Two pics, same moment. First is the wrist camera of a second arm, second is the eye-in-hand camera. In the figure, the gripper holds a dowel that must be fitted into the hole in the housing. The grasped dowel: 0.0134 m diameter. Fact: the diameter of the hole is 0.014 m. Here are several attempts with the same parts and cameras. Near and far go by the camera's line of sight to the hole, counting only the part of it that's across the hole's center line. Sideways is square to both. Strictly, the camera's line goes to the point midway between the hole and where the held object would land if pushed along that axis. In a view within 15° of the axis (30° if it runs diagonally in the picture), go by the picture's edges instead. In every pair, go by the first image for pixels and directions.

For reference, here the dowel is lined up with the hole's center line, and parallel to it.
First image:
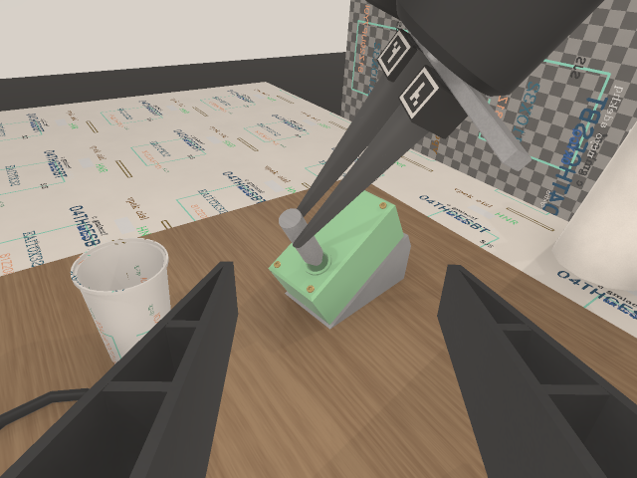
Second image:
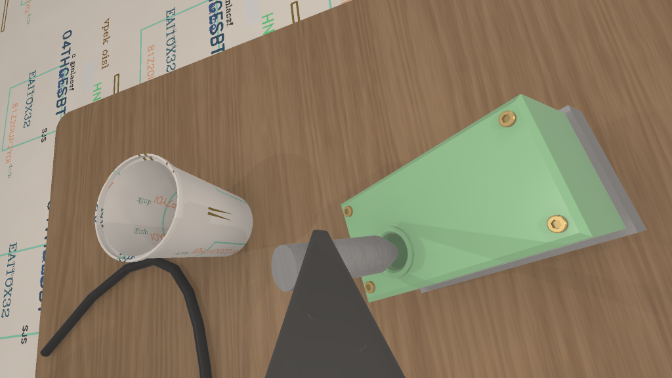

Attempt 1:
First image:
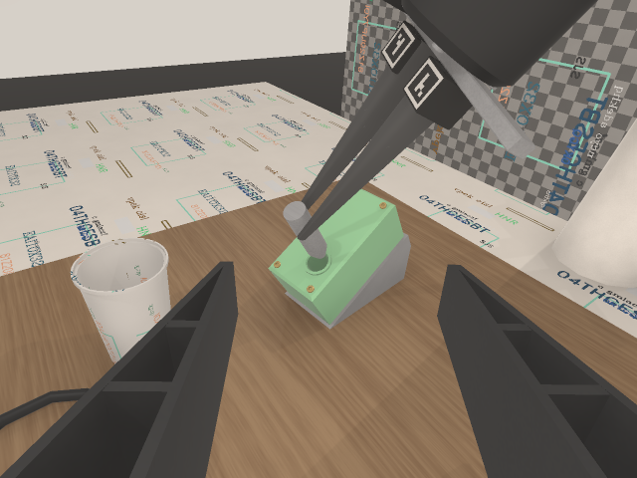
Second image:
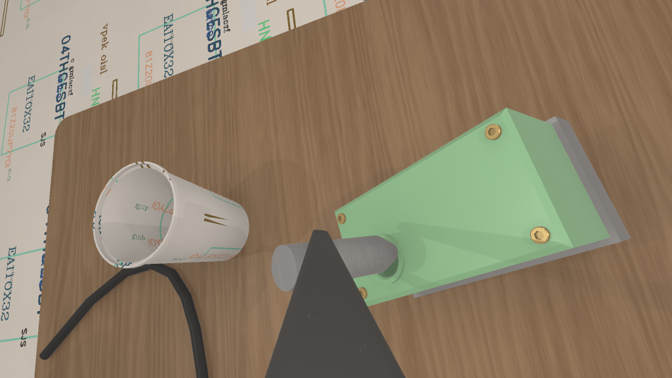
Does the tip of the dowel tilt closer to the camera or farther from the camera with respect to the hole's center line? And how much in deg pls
0°
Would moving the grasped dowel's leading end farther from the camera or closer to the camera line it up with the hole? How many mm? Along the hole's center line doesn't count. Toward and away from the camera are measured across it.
Closer, 3.0 mm
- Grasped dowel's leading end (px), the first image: (320, 254)
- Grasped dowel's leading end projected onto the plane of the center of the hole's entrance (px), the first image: (320, 254)
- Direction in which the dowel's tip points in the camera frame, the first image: [0.31, 0.54, 0.78]
